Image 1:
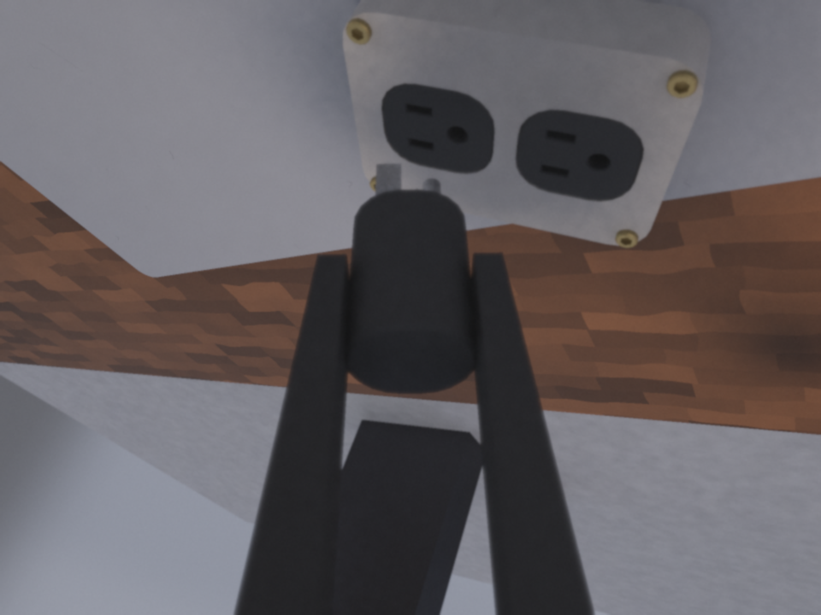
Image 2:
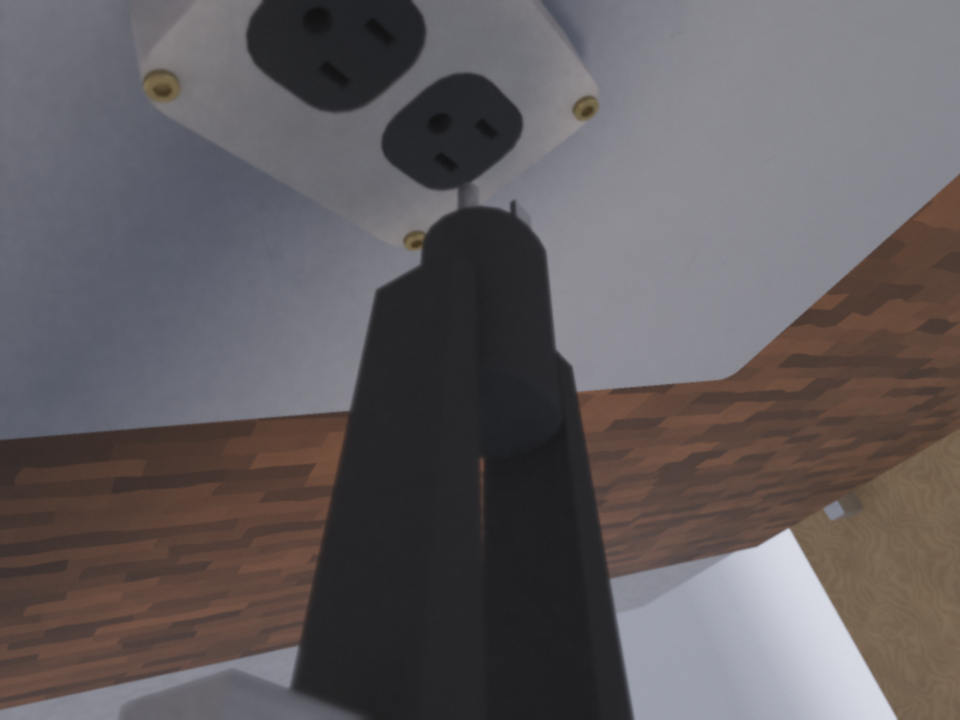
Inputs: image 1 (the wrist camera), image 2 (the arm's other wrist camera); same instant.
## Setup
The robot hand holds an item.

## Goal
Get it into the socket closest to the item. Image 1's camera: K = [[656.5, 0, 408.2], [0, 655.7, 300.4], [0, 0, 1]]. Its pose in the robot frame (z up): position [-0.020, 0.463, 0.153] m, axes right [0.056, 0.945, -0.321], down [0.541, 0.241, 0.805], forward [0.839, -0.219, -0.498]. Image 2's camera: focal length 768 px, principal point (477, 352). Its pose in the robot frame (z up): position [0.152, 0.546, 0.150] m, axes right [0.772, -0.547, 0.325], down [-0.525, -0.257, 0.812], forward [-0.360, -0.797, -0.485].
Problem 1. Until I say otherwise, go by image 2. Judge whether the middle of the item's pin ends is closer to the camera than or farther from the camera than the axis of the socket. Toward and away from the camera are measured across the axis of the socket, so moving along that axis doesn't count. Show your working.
Image 2: tip at (483, 207), socket at (454, 136)
Image 1: tip at (409, 184), socket at (437, 131)
Let g be the gap along the axis, d the offset away from image 2's camera, and s the offset to the right in image 2
s ≈ -0.6 mm
In image 2 it looks 16.6 mm out along the axis: 0.72 g + 0.7 d = 16.6
In image 1 it looks -1.1 mm across the axis (right is positive): -1.0 d + 0.01 s = -1.1
Solving: g = 22.0 mm, d = 1.1 mm
Answer: Farther

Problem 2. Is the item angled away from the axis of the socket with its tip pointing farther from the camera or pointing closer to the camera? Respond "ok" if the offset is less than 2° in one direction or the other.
Farther

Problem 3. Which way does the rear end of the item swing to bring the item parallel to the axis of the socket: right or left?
Right

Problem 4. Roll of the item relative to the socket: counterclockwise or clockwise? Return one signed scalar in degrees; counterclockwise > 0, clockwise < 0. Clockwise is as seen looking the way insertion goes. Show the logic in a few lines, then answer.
Across its tip, its midline runs from (458, 222) to (510, 192)
Matched to the socket, that would run from (458, 222) to (509, 191)
So it's rolled about 1° clockwise
Answer: -1

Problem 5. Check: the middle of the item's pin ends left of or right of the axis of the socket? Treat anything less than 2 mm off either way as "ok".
ok

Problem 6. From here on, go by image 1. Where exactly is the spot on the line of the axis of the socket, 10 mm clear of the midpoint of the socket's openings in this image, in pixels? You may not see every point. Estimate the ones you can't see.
(426, 156)

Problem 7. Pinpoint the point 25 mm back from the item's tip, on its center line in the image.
(409, 250)

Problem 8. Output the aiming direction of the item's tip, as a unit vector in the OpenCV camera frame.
[-0.01, -0.75, 0.66]

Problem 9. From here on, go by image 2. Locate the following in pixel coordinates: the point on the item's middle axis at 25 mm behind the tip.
(485, 285)

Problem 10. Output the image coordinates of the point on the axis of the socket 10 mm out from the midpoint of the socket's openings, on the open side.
(467, 165)

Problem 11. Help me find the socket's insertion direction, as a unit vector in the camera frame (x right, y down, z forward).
[-0.33, -0.81, 0.49]

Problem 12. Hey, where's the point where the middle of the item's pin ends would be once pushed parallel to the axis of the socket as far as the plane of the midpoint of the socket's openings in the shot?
(453, 140)

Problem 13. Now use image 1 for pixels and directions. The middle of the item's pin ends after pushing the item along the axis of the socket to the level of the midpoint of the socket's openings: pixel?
(434, 128)
